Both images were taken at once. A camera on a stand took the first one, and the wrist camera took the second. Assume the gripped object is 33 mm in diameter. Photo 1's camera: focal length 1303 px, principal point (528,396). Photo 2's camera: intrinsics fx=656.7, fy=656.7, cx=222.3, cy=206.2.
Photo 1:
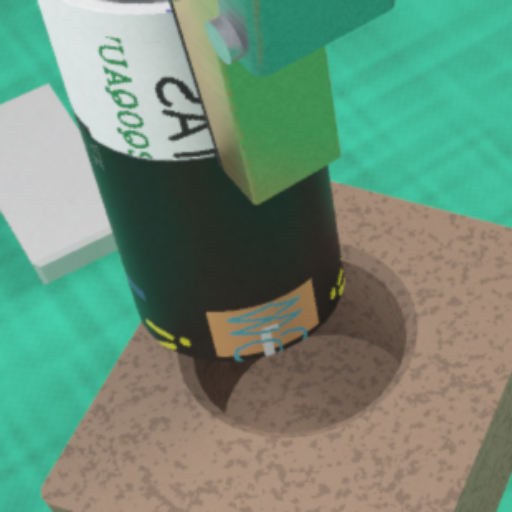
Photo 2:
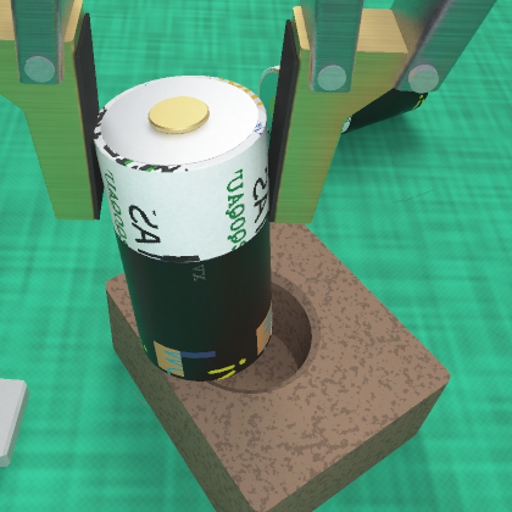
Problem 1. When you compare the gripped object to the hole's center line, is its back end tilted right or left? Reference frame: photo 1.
Right
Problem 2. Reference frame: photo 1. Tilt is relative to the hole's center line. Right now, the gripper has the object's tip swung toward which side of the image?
Left
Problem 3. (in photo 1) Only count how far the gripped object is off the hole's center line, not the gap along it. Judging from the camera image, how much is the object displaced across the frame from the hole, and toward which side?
6.3 mm toward the left
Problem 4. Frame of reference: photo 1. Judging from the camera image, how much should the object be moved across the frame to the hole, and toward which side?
6.3 mm toward the right
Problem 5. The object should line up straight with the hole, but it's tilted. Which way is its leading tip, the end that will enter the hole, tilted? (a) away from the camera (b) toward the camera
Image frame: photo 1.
b
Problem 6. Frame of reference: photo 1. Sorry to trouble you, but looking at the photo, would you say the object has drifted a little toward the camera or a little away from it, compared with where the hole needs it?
away
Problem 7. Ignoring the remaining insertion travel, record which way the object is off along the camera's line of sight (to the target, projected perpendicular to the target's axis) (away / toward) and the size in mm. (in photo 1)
Away, 8.9 mm
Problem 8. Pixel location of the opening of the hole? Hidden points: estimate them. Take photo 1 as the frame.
(297,333)
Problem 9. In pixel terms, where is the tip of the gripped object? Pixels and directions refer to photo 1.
(241,287)
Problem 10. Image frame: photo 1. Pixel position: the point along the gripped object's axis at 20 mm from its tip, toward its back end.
(219,191)
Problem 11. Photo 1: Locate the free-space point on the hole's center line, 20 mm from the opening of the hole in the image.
(275,257)
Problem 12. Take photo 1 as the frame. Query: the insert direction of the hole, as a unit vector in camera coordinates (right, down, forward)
[0.01, 0.53, 0.85]
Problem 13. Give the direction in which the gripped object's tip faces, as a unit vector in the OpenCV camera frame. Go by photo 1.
[0.00, 0.66, 0.76]
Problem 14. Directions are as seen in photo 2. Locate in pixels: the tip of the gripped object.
(206,325)
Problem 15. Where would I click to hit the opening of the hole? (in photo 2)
(246,324)
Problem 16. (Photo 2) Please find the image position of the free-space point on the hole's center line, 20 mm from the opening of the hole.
(253,277)
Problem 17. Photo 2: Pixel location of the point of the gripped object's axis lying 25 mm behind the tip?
(196,254)
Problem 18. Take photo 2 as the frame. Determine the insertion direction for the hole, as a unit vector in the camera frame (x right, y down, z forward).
[-0.05, 0.69, 0.73]
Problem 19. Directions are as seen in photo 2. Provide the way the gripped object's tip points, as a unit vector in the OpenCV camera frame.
[0.07, 0.76, 0.65]
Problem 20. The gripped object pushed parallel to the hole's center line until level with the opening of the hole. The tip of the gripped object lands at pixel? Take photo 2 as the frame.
(205,334)
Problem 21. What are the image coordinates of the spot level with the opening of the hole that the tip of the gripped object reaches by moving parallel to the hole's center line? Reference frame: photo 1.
(246,302)
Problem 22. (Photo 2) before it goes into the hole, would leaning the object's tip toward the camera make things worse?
yes
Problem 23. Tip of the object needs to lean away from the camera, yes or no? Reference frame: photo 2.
Yes
